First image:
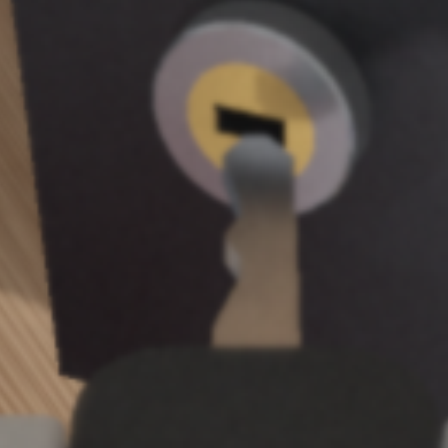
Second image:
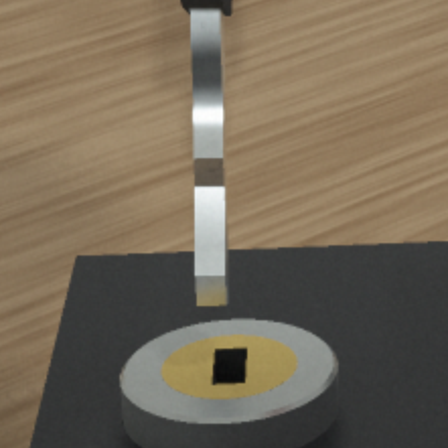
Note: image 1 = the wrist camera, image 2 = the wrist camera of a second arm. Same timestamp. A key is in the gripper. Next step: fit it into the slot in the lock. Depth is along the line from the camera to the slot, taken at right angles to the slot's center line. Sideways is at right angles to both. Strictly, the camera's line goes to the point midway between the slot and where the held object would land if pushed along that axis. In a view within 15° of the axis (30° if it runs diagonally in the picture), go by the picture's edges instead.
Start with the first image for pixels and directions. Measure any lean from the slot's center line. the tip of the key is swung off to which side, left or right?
left
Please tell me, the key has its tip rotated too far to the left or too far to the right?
Too far to the left.
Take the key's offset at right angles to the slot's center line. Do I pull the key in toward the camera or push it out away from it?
Push it out away from the camera, 2.6 mm.
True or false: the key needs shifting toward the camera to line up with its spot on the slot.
False
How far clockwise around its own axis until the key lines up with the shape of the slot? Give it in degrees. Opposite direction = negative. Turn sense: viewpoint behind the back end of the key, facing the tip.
0
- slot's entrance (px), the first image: x=250, y=125
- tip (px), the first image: x=255, y=149
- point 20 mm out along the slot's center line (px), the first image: x=159, y=248
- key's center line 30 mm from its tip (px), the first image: x=255, y=379
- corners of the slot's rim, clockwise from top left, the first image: x=214, y=103, x=286, y=119, x=285, y=148, x=215, y=131
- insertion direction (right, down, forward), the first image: [0.39, -0.67, 0.63]
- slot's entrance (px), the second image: x=229, y=366
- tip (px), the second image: x=212, y=305
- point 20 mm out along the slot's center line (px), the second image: x=218, y=175
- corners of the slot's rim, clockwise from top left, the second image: x=214, y=349, x=247, y=347, x=245, y=383, x=211, y=385
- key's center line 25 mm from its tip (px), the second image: x=207, y=46
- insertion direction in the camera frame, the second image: [-0.04, 0.92, 0.38]
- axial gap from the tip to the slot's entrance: 5.3 mm
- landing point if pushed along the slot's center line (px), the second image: x=215, y=353
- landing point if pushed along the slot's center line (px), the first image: x=277, y=118
